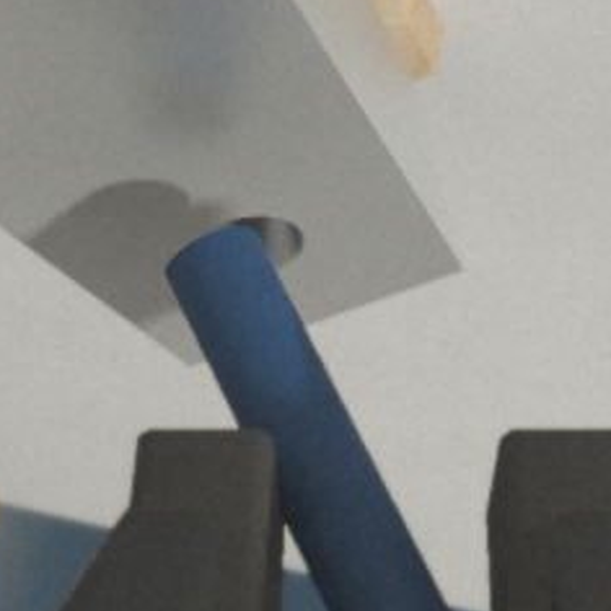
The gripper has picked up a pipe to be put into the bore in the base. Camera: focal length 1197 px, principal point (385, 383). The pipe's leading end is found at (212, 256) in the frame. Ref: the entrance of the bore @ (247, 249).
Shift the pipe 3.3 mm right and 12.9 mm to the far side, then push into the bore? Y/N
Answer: No. Swing the pipe's rear end 15.1° left and 6.5° to the near side, pivoting on its tip. Then make that move, and guide it straight in.

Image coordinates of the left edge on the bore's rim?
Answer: (192, 258)

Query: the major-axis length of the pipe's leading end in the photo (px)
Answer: 101

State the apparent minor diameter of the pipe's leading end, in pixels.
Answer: 42

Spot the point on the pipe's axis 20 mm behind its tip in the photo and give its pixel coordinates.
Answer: (311, 455)

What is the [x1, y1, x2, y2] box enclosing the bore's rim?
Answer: [192, 218, 301, 278]

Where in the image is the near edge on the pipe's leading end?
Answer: (208, 233)

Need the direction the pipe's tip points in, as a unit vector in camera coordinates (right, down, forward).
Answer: [-0.45, -0.85, 0.26]

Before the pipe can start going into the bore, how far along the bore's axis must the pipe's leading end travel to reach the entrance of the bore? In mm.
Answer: 8.0 mm

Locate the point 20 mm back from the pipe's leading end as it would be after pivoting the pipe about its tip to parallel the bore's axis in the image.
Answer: (248, 466)

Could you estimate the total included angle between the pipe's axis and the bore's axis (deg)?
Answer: 16.4

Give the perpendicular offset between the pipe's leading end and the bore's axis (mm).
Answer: 13.3
